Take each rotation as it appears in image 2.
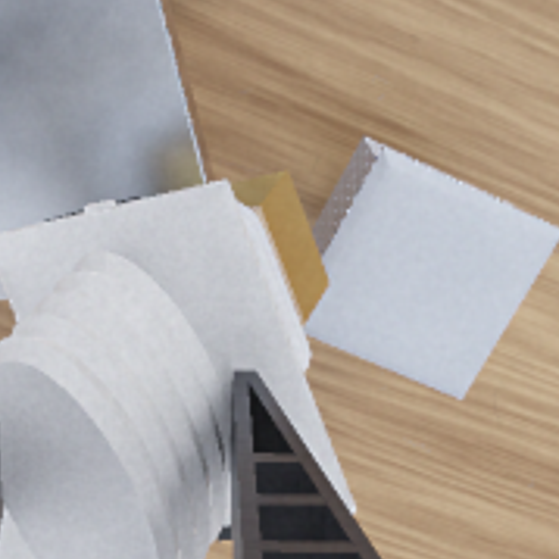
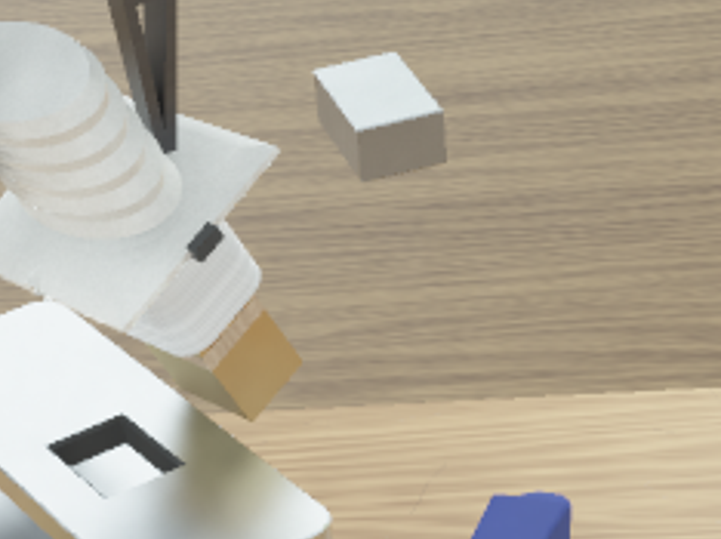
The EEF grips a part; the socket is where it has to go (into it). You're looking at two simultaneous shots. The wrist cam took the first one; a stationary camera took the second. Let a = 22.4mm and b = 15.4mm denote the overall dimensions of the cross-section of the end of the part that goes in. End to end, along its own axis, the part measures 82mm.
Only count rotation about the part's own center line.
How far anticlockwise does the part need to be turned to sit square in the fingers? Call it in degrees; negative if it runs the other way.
-23.7
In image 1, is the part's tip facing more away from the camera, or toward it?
away
